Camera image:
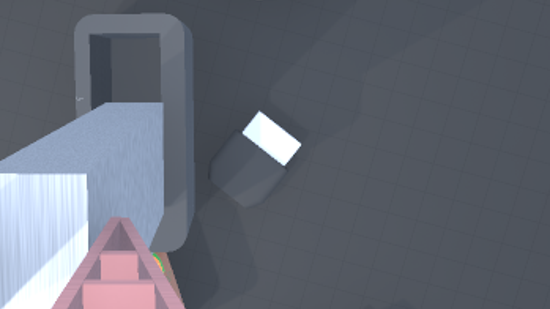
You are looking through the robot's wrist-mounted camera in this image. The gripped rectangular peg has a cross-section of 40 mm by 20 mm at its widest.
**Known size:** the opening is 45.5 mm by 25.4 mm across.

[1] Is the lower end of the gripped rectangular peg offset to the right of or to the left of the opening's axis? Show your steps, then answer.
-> Tip at (135, 158), opening at (125, 97)
Gap along the axis ≈ 3.1 mm
Pushed straight in, it lands at (136, 157)
Its miss has a component of 10.3 px to the right
Scale that way ≈ 2.76 px/mm
Offset = 10.3 / 2.76 = 3.7 mm
Answer: right
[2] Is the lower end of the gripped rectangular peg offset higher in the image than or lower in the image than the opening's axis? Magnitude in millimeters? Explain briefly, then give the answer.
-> Tip at (135, 158), opening at (125, 97)
Gap along the axis ≈ 3.1 mm
Pushed straight in, it lands at (136, 157)
Its miss has a component of 60.0 px toward the bottom of the picture
Scale that way ≈ 2.76 px/mm
Offset = 60.0 / 2.76 = 21.7 mm
Answer: lower, 21.7 mm
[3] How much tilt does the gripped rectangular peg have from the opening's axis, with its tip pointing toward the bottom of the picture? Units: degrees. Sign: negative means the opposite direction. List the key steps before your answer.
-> Tip at (135, 158)
50 mm back along its center line: (113, 185)
If it were straight, that would be at (113, 176)
The difference has a component of 8.5 px toward the bottom of the picture
At about 3.35 px/mm, that's 8.5 / 3.35 = 2.5 mm
Its back end leans asin(2.5 / 50) = 3° that way, so its tip points toward the top of the picture
Answer: -3
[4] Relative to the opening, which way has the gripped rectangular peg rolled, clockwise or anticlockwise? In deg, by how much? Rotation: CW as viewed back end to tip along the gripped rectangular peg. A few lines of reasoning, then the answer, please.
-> Across its tip, its midline runs from (108, 157) to (163, 158)
Matched to the opening, that would run from (108, 158) to (163, 157)
So it's rolled about 1° clockwise
Answer: clockwise, 1°
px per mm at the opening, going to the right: 2.8
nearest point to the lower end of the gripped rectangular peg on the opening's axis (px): (124, 97)
